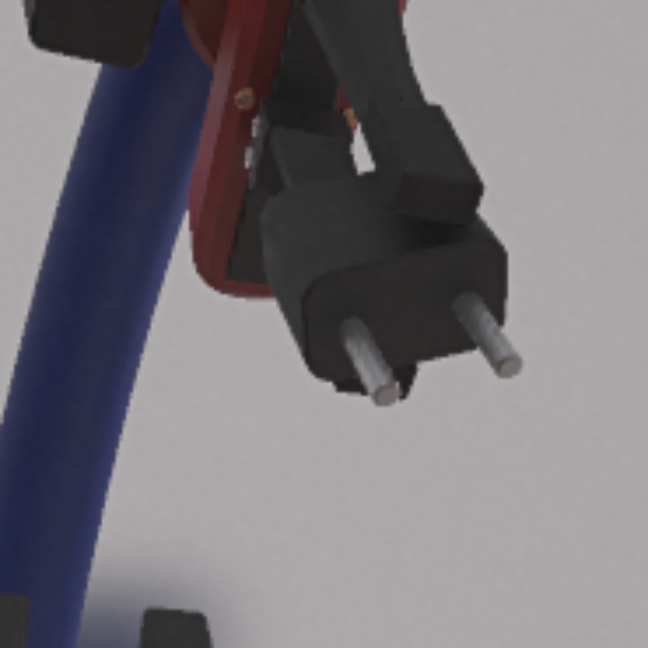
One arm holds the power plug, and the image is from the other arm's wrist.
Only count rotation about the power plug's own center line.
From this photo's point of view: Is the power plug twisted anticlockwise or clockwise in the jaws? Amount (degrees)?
19° anticlockwise

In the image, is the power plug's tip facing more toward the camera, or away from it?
toward

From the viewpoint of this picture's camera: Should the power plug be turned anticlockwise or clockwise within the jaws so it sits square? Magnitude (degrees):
19° clockwise
